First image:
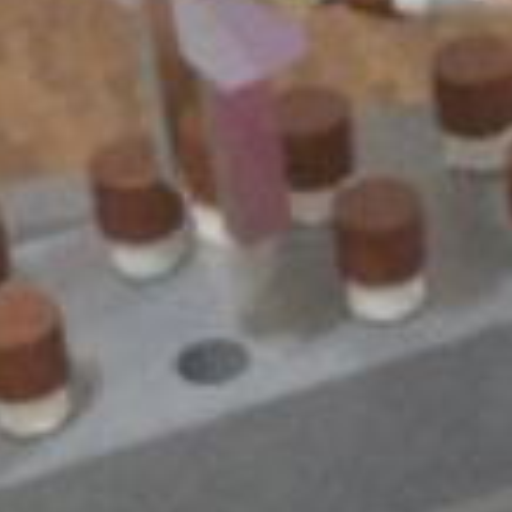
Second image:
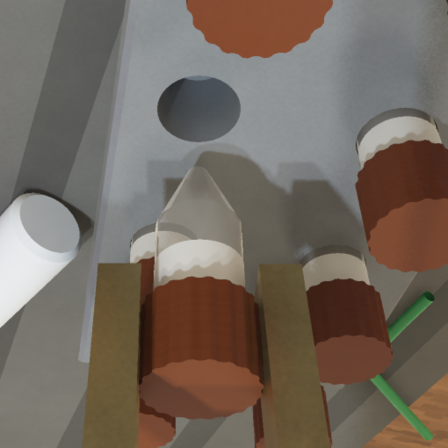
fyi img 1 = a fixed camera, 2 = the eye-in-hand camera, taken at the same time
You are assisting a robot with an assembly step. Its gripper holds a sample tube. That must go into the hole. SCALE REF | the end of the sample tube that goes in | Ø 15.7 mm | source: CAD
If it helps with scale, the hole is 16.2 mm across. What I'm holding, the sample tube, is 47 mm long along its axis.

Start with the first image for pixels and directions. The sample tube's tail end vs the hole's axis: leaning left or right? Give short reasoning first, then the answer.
Tip at (243, 313)
10 mm back along its center line: (239, 273)
If it were straight, that would be at (237, 274)
The difference has a component of 2.1 px right
At about 4.77 px/mm, that's 2.1 / 4.77 = 0.4 mm
Its tail end leans asin(0.4 / 10) = 2° that way, so its tip points left
Answer: right
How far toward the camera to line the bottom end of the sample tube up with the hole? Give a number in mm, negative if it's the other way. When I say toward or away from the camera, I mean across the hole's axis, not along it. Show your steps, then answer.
The first image: tip at (243, 313), hole at (213, 361)
The second image: tip at (197, 173), hole at (198, 110)
Let g be the gap along the axis, d the offset away from the first image's camera, and s the offset to the right in the first image
s ≈ 7.8 mm
In the first image it looks 9.0 mm out along the axis: 0.8 g + 0.6 d = 9.0
In the second image it looks -0.3 mm across the axis (right is positive): 0.89 d - 0.46 s = -0.3
Solving: g = 8.5 mm, d = 3.7 mm
Answer: 3.7
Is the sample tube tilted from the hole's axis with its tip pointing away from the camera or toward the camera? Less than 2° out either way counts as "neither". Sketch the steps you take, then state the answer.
If it were straight, the sample tube would be seen about 54° from end-on
It's seen about 55° from end-on
Its tail end leans 55 - 54 = 1° away from the camera, so its tip points toward the camera
Answer: neither
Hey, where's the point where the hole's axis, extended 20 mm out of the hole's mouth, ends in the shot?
(201, 284)
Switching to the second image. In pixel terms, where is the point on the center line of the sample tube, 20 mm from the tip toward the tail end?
(198, 254)
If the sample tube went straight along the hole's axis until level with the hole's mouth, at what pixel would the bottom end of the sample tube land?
(197, 144)
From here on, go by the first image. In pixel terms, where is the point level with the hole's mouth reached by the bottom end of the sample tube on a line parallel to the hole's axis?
(247, 346)
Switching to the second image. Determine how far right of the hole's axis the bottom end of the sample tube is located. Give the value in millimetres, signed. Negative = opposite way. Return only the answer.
-0.3
